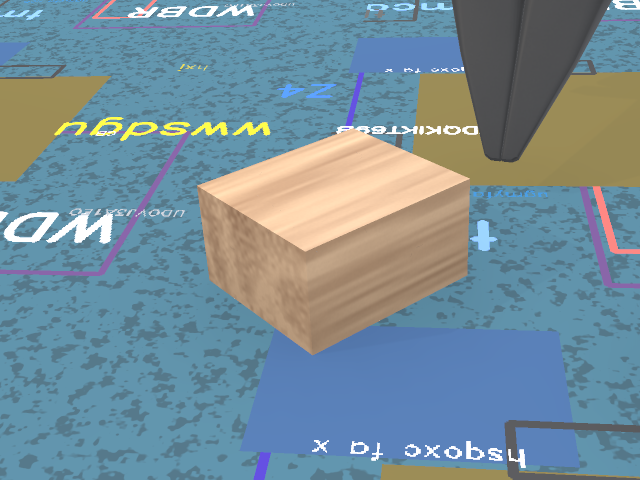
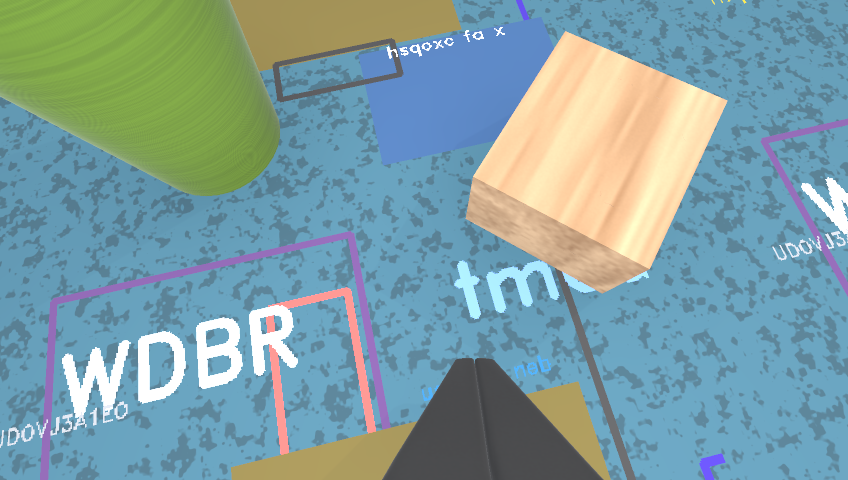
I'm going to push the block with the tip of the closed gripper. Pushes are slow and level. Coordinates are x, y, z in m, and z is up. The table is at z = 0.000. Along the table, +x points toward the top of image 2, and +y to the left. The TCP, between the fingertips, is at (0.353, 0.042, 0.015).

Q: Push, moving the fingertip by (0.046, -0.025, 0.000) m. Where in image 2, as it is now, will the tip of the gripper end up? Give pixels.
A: (552, 206)

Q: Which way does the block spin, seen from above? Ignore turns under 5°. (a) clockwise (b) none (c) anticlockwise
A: b
